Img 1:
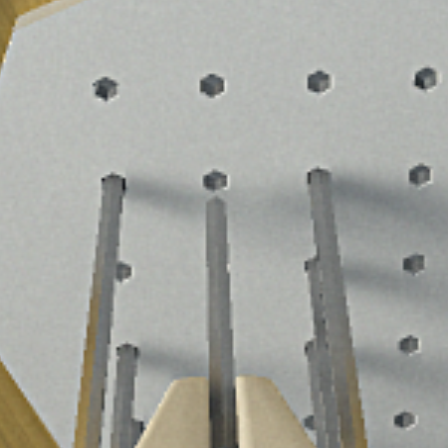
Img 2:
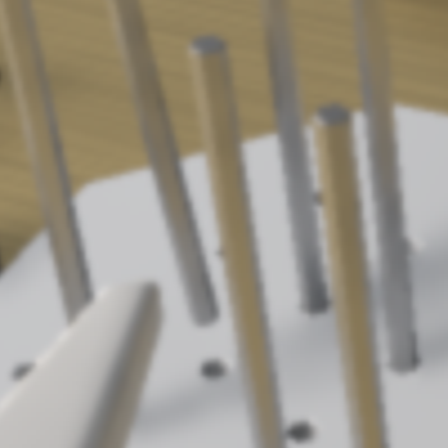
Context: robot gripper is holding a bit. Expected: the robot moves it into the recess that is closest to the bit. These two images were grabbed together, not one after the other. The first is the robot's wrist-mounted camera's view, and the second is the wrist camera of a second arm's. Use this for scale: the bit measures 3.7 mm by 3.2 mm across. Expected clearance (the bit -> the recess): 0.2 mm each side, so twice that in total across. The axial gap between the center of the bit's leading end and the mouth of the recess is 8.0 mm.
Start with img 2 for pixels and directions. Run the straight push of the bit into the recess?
No. Swing the bit's back end 4° to the right and 8° toward the viewer, pivoting on its tip. Then slide it straight in.
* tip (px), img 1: [215, 206]
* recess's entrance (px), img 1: [215, 182]
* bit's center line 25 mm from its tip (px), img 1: [217, 270]
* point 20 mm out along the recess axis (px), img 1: [216, 245]
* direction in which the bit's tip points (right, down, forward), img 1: [0.00, -0.45, 0.89]
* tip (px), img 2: [206, 320]
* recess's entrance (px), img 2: [215, 367]
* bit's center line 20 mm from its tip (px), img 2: [171, 186]
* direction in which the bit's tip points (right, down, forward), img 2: [0.14, 0.86, 0.49]
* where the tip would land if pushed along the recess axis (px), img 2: [214, 367]
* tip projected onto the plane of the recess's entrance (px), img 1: [215, 181]
